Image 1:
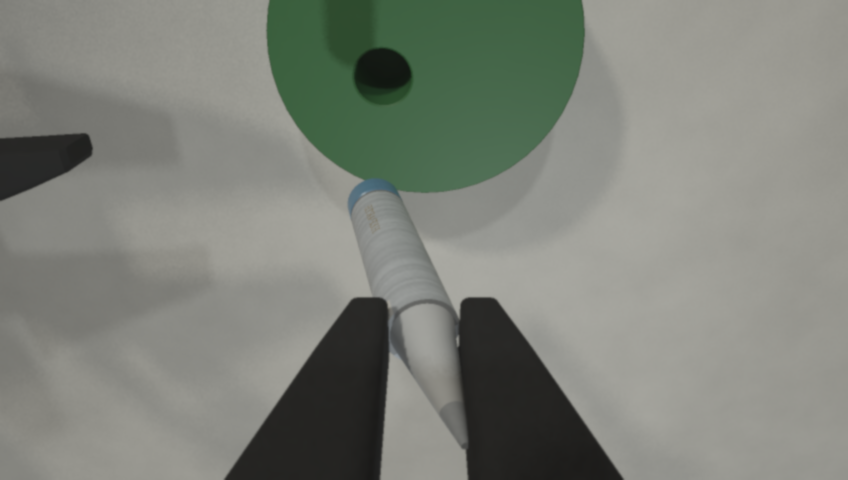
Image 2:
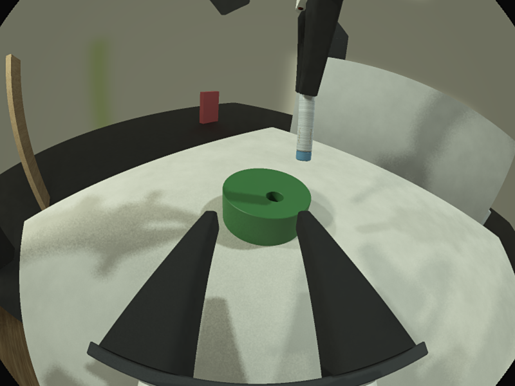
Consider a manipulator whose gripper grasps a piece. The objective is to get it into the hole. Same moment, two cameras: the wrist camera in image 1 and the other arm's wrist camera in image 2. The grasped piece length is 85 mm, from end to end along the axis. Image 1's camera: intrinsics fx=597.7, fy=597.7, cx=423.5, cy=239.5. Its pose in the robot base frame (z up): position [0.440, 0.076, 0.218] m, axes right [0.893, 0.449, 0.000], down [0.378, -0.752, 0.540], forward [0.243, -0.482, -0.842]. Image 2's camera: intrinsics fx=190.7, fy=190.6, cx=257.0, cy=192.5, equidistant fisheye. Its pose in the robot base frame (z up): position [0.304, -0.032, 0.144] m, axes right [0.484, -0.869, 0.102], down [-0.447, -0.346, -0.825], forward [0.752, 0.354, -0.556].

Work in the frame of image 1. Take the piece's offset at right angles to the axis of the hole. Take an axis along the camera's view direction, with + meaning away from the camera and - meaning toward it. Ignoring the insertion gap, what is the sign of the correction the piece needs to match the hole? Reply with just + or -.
-
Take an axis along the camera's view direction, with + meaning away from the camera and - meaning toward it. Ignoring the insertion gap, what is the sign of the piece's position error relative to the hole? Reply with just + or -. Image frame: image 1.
+
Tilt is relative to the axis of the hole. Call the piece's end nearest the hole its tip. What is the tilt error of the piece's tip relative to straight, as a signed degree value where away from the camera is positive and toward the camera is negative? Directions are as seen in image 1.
+7°
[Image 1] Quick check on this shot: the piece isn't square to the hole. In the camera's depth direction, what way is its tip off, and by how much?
Away from the camera, 7°
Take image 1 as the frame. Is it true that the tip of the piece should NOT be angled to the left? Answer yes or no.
yes
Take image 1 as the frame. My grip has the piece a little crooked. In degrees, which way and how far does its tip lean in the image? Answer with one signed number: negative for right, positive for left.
12°
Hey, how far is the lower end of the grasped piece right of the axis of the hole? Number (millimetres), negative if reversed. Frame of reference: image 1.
3.1
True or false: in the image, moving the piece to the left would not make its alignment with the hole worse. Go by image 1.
True
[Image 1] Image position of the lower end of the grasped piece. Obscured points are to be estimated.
(373, 201)
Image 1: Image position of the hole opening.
(382, 77)
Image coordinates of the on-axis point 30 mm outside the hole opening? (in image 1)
(376, 113)
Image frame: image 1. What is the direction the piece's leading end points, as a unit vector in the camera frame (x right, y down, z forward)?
[-0.22, -0.46, 0.86]
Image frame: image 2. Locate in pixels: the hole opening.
(274, 196)
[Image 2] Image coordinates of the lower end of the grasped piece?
(303, 159)
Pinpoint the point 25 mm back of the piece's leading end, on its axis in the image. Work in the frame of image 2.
(305, 132)
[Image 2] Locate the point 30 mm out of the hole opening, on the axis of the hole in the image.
(279, 169)
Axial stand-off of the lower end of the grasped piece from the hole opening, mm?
43.0 mm
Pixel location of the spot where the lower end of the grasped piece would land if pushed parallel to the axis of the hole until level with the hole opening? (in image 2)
(293, 198)
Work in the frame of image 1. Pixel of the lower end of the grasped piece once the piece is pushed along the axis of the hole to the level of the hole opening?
(382, 137)
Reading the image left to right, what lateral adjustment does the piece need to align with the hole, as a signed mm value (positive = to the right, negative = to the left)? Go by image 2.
-19.2 mm
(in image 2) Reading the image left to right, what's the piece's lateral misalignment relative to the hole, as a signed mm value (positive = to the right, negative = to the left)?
+19.2 mm
